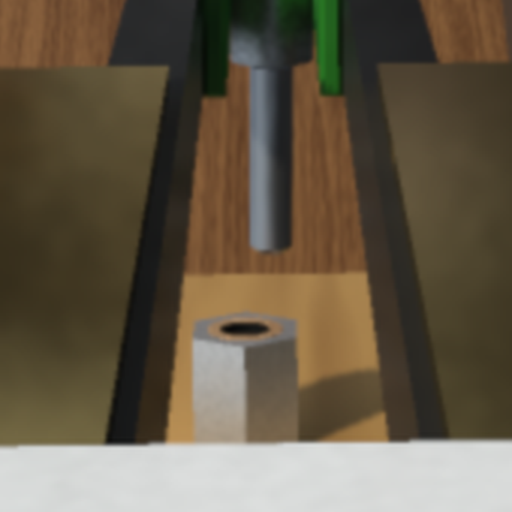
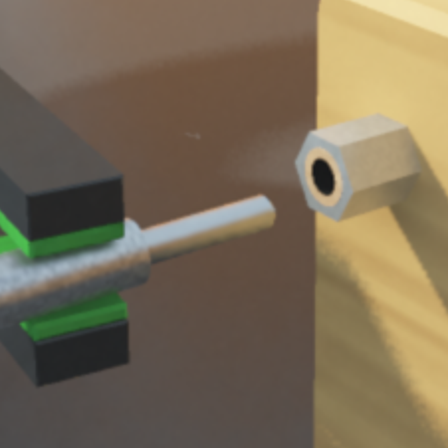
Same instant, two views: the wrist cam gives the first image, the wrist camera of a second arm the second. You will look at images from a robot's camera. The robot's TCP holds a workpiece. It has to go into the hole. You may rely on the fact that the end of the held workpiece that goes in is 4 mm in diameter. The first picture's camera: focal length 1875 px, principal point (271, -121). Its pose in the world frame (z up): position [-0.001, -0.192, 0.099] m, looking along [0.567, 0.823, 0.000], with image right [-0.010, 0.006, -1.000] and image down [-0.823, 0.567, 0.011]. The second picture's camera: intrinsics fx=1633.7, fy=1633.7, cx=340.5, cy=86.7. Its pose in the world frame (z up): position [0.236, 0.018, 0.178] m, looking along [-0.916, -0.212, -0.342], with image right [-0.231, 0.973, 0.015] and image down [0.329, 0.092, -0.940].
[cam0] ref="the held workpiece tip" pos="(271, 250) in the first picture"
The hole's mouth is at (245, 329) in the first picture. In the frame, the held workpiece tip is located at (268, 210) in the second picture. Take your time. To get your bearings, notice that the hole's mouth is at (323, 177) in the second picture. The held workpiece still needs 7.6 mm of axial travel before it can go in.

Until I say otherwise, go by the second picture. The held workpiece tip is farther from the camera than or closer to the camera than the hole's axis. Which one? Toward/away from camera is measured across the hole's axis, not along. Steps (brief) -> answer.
The second picture: tip at (268, 210), hole at (323, 177)
The first picture: tip at (271, 250), hole at (245, 329)
Let g be the gap along the axis, d the offset away from the second picture's camera, and s the offset downward in the second picture
s ≈ 1.9 mm
In the second picture it looks 7.3 mm out along the axis: 0.82 g + 0.57 d = 7.3
In the first picture it looks 7.1 mm out along the axis: 0.96 g - 0.26 d + 0.14 s = 7.1
Solving: g = 7.6 mm, d = 1.8 mm
So: Farther
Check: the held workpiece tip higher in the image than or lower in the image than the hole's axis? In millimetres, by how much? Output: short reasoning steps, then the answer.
Tip at (268, 210), hole at (323, 177)
Gap along the axis ≈ 7.6 mm
Pushed straight in, it lands at (319, 194)
Its miss has a component of 16.0 px down in the image
Scale that way ≈ 8.46 px/mm
Offset = 16.0 / 8.46 = 1.9 mm
So: 1.9 mm lower
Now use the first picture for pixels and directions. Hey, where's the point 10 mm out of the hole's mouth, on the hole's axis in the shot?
(243, 223)
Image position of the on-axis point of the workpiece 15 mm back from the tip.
(271, 91)
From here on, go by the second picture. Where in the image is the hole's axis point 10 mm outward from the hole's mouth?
(254, 197)
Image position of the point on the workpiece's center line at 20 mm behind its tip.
(117, 256)
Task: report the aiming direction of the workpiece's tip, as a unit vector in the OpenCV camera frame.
[0.80, -0.21, 0.56]
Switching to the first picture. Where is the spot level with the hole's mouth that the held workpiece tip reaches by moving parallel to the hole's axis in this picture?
(272, 330)
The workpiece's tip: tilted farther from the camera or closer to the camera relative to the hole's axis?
Farther
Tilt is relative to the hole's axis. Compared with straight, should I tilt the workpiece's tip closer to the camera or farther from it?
Closer to the camera.
